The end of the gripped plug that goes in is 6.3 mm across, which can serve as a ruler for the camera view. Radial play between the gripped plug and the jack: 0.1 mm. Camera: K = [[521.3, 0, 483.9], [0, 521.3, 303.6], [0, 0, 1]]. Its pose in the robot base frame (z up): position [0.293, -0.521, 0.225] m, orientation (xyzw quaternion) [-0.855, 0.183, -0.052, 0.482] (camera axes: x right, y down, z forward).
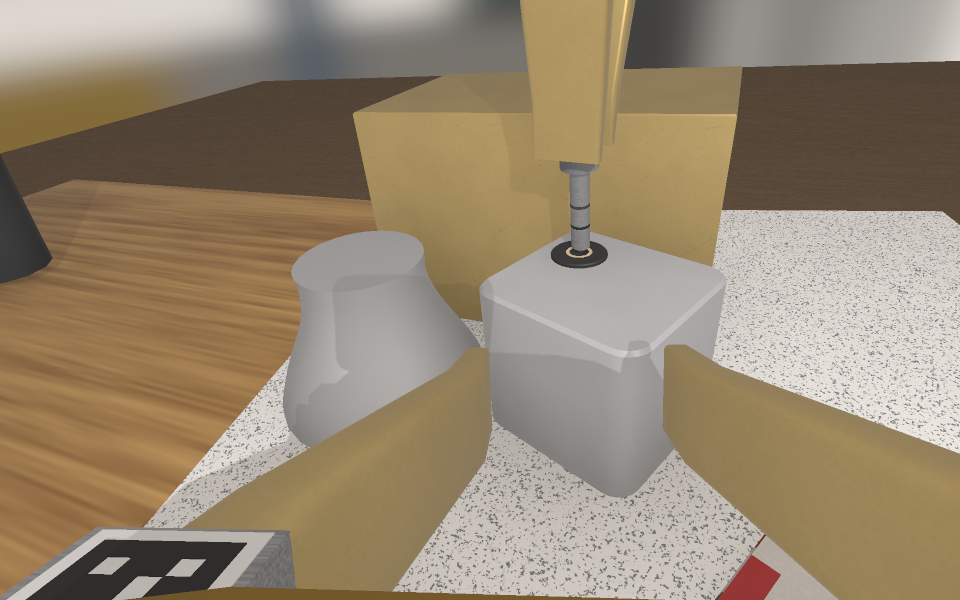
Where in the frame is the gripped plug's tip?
(580, 247)
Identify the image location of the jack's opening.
(579, 251)
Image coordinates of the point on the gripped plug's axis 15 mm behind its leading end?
(580, 209)
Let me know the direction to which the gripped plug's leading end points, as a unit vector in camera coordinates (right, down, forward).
[0.13, 0.78, 0.62]
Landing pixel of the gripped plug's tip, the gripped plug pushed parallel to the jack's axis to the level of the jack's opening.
(580, 248)
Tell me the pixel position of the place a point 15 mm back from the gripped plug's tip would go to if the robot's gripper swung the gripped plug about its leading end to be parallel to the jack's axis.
(581, 206)
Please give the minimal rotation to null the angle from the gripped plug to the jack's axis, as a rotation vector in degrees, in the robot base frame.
[-5, 4, 0]
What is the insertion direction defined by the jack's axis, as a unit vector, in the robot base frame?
[0.00, 0.00, -1.00]
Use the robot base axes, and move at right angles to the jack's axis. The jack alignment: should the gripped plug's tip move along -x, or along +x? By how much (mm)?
1.6 mm -x
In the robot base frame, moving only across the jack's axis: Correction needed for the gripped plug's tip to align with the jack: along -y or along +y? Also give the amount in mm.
1.6 mm -y
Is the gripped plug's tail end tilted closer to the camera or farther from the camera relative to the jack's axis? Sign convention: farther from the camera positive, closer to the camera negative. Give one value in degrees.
-6.4
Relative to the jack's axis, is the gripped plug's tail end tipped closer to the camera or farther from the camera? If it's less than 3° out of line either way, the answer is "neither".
Closer
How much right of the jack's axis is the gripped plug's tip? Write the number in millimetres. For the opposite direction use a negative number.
0.6
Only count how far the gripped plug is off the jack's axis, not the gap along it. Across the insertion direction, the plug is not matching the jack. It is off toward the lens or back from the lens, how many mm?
Back from the lens, 2.2 mm.
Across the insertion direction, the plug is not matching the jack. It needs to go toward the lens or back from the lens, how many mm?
Toward the lens, 2.2 mm.
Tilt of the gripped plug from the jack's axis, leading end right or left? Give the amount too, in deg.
1.4° right
